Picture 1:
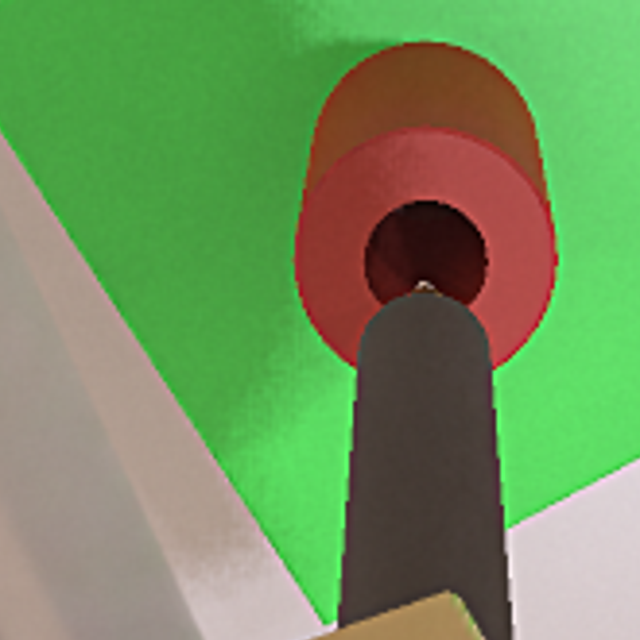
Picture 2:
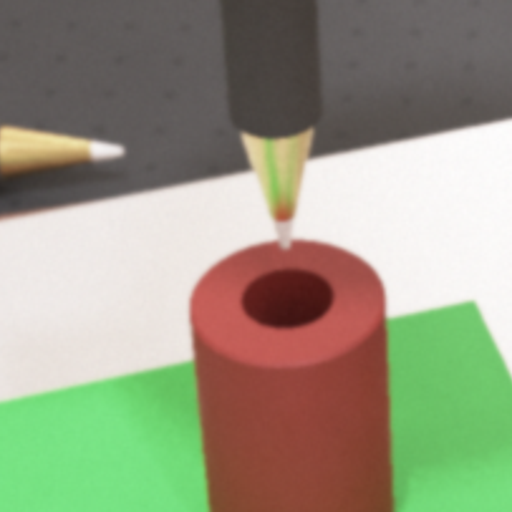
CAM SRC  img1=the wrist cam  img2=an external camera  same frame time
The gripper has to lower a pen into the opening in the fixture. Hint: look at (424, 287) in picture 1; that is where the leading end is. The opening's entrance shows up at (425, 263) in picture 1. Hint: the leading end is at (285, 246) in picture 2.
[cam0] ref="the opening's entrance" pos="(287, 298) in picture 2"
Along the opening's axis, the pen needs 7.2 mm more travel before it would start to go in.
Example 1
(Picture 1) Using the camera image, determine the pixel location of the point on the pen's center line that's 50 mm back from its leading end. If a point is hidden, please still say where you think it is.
(424, 528)

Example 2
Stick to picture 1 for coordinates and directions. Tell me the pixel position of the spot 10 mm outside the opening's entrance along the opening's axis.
(425, 299)

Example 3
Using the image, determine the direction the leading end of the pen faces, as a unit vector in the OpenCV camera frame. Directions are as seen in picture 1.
[0.00, -0.52, 0.85]

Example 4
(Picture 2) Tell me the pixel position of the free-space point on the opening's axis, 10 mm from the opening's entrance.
(282, 226)

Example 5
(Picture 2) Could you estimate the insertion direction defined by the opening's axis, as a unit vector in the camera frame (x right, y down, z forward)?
[-0.02, 0.81, 0.58]

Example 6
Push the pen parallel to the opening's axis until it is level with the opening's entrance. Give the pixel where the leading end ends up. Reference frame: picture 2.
(288, 297)

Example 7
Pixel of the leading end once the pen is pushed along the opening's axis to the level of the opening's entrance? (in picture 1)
(424, 262)
